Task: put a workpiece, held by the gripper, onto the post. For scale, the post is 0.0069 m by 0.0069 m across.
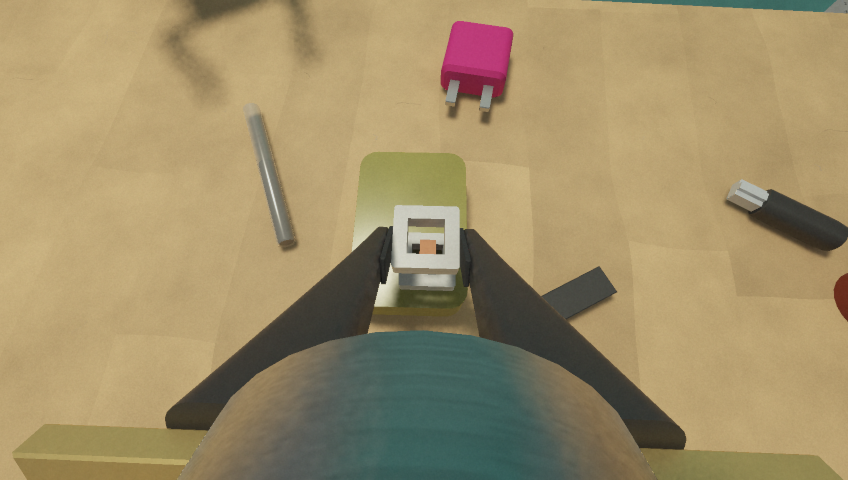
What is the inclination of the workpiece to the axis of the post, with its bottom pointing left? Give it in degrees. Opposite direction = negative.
0
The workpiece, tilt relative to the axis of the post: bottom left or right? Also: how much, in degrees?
0°
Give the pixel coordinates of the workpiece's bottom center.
[425, 243]
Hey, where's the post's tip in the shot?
[427, 247]
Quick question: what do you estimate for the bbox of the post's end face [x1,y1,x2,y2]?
[419, 239, 436, 255]
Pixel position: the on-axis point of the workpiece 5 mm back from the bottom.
[425, 239]
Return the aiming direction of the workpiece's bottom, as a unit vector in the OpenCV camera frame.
[0.01, 0.34, 0.94]
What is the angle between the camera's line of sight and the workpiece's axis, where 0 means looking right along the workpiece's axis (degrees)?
20
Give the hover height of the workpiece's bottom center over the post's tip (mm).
4.3
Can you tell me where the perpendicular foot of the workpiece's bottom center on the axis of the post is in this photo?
[428, 243]
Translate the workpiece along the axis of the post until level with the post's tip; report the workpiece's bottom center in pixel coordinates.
[425, 247]
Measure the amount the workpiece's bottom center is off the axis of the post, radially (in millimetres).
1.0
